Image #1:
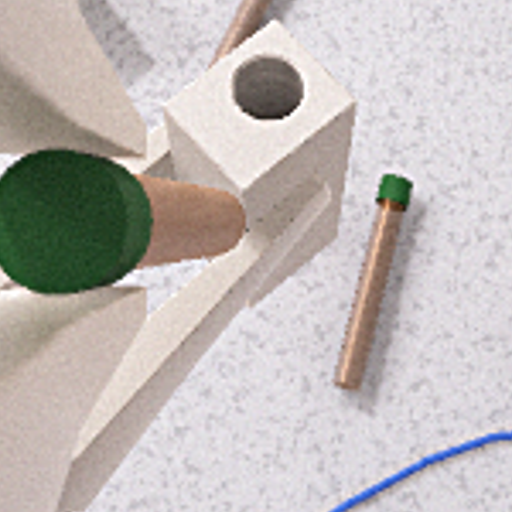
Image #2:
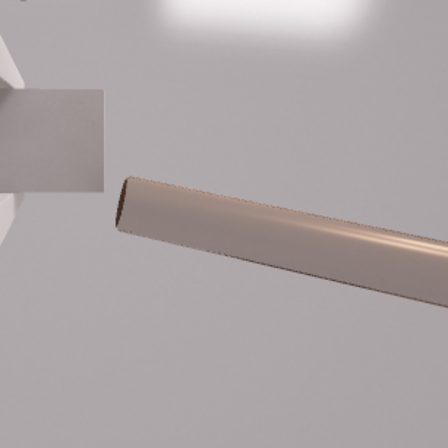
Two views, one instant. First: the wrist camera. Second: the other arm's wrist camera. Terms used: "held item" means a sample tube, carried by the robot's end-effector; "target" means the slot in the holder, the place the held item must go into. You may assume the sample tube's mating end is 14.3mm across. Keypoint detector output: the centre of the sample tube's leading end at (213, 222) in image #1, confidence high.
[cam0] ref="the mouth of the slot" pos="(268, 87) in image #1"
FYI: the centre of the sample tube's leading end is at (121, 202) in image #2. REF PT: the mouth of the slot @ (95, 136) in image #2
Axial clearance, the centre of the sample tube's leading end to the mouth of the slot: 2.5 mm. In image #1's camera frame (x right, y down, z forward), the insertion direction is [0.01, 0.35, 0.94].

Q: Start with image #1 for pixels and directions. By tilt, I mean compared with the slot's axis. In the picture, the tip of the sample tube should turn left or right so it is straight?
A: left

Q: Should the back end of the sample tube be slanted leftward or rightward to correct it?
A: It should be slanted rightward.

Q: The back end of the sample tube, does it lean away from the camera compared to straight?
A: No

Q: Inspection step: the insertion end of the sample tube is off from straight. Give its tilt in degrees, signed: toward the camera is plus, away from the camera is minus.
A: -20°

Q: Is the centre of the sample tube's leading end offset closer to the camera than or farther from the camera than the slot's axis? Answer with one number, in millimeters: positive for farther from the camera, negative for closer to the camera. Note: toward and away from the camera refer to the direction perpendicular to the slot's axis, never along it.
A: -32

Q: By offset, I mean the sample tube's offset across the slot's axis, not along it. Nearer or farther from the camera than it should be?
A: nearer

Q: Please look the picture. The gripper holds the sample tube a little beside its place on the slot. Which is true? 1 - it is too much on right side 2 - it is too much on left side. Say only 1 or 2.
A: 2

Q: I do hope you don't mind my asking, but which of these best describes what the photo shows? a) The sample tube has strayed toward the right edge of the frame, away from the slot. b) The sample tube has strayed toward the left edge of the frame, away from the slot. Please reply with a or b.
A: b
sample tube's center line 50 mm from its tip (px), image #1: (165, 222)
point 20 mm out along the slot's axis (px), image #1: (268, 43)
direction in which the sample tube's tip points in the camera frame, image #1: [0.13, 0.00, 0.99]
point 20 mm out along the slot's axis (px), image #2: (158, 136)
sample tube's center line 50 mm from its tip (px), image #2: (332, 249)
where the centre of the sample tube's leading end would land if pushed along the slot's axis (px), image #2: (111, 202)
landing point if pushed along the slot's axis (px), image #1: (213, 226)

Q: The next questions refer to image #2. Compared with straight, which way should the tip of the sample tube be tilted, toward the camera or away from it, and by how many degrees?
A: Toward the camera, 18°

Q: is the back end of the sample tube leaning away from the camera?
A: no
